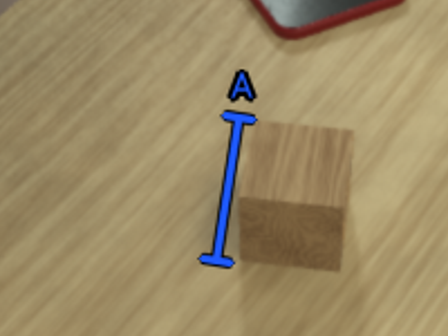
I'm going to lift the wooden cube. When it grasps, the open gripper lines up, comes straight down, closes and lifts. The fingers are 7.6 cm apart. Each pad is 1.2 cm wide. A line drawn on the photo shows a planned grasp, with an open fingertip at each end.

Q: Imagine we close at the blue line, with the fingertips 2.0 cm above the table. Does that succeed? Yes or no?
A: No
